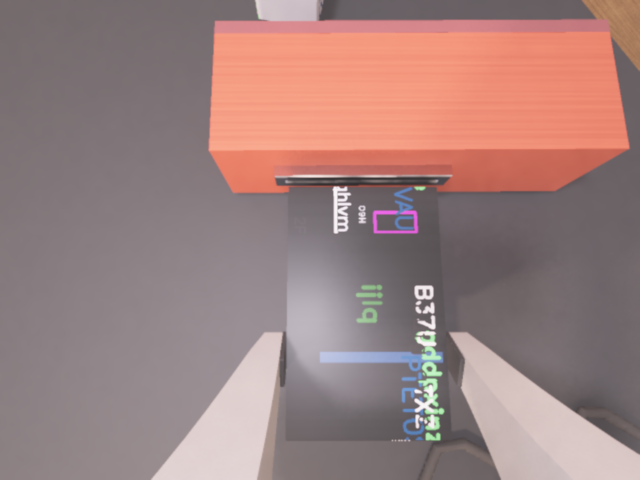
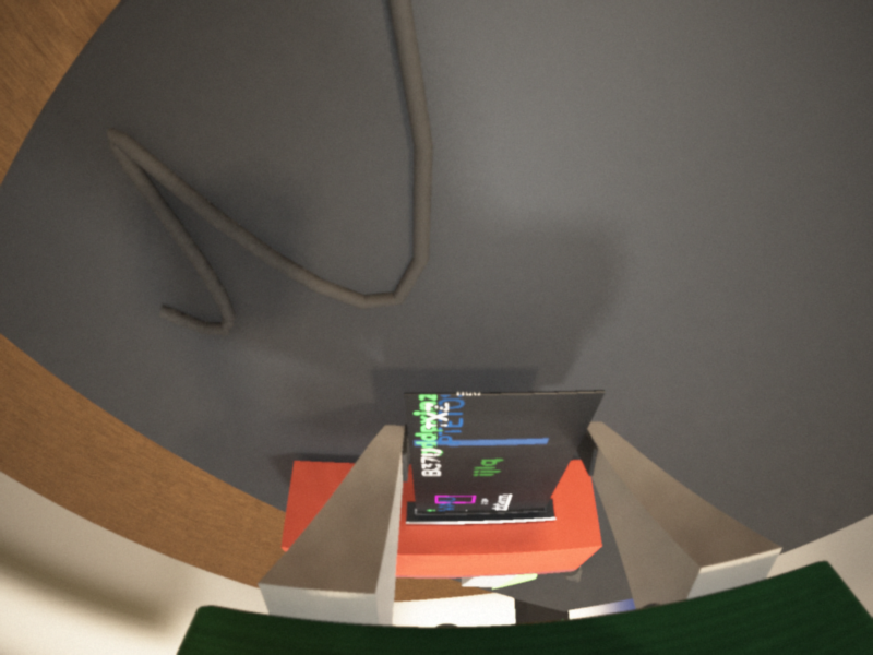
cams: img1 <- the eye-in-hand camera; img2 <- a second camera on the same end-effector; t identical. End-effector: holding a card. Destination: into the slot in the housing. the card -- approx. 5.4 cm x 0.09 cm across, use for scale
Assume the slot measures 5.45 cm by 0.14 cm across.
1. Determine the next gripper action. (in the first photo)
It's lined up and straight, so slide it straight in.
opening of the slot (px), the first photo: [361, 181]
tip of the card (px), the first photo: [362, 187]
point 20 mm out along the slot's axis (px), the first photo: [363, 234]
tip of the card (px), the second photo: [481, 509]
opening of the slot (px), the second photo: [481, 511]
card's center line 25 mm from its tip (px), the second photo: [487, 486]
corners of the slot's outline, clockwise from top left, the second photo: [418, 510], [542, 507], [542, 510], [418, 513]
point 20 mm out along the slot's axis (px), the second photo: [485, 494]
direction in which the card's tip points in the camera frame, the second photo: [0.00, 0.68, 0.73]
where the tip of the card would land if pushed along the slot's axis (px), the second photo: [481, 511]
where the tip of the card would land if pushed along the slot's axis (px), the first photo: [362, 181]
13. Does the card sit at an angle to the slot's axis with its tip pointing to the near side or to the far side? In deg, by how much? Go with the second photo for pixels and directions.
1 degree to the near side
